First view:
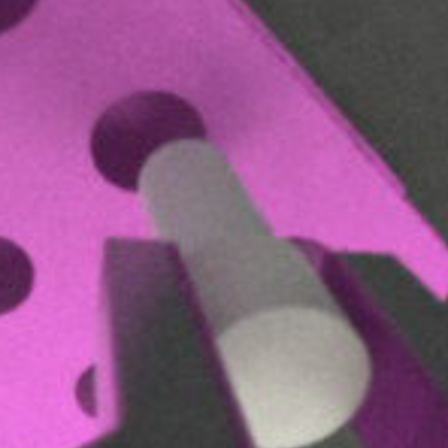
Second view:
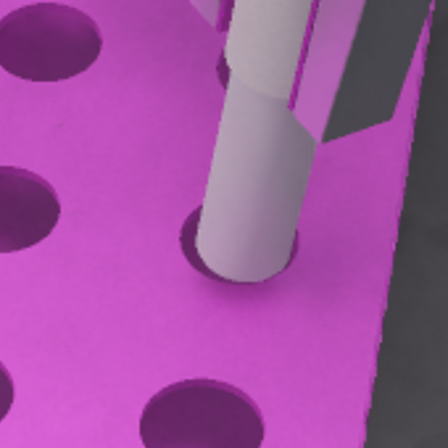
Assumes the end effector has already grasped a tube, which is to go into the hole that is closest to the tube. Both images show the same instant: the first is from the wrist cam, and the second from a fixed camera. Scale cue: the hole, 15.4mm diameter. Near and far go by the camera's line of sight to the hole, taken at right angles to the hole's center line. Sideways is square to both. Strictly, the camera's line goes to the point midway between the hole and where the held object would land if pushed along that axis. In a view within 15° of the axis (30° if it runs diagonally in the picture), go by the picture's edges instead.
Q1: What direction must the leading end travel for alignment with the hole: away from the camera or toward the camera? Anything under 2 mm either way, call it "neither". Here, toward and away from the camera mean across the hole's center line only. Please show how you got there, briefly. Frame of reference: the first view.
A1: The first view: leading end at (183, 179), hole at (147, 143)
The second view: leading end at (241, 252), hole at (239, 239)
Let g be the gap along the axis, d the offset away from the first view's camera, and s the offset to the right in the first view
s ≈ 3.2 mm
In the first view it looks 5.8 mm out along the axis: 0.47 g + 0.88 d - 0.03 s = 5.8
In the second view it looks -1.6 mm out along the axis: 0.67 g - 0.64 d - 0.38 s = -1.6
Solving: g = 3.9 mm, d = 4.6 mm
Answer: toward
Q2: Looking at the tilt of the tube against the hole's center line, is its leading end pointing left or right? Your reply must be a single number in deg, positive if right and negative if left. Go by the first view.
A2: -3
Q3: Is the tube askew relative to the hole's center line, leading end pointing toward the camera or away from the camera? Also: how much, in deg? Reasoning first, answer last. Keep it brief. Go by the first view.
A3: Leading end at (183, 179)
30 mm back along its center line: (237, 290)
If it were straight, that would be at (229, 323)
The difference has a component of 28.4 px toward the camera
At about 7.74 px/mm, that's 28.4 / 7.74 = 3.7 mm
Its back end leans asin(3.7 / 30) = 7° that way, so its leading end points away from the camera
Answer: away, 7°
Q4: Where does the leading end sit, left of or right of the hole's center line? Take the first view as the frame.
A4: right
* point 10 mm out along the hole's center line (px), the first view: (157, 180)
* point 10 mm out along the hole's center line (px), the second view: (243, 185)
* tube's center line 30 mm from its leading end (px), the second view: (283, 68)
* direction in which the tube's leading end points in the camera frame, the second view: [-0.07, 0.61, 0.79]
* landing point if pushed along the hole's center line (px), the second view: (240, 272)
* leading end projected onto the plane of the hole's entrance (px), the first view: (179, 165)
